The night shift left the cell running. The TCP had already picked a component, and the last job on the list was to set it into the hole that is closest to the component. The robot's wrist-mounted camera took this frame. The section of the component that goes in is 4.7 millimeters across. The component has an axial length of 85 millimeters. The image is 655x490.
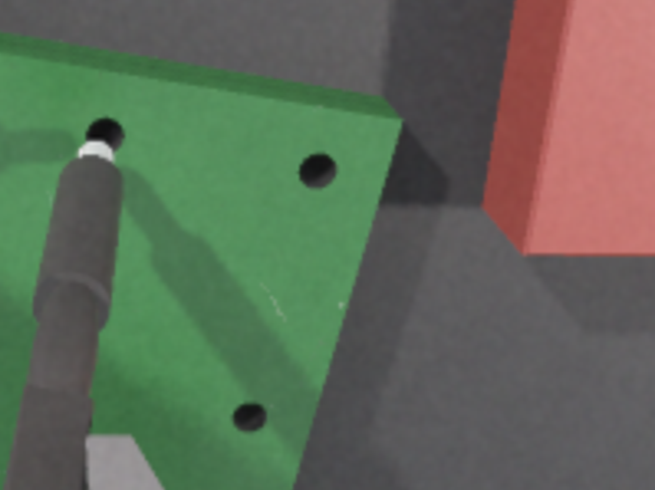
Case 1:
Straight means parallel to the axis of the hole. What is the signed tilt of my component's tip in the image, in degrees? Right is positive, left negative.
6°
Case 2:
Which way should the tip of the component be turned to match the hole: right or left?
Left
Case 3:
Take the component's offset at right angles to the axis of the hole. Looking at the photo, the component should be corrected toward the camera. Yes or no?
Yes
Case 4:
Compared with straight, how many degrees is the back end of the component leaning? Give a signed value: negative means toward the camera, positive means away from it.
+3°
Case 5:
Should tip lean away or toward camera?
away
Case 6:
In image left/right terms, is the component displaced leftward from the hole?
Yes
